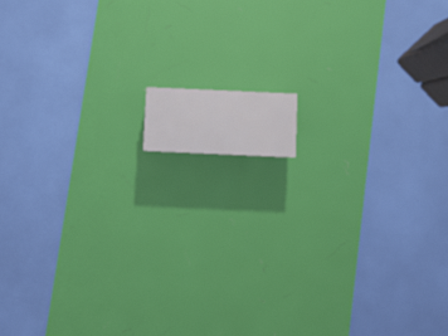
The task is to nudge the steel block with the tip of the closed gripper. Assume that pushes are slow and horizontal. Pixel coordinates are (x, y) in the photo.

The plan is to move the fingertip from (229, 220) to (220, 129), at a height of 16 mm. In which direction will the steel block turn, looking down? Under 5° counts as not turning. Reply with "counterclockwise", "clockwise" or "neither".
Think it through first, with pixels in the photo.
In the photo, it goes mostly up.
The center of mass is at (219, 122).
The push's line passes through the center of mass.
Pushing up, through the center of mass, slides it with almost no turn.
Answer: neither
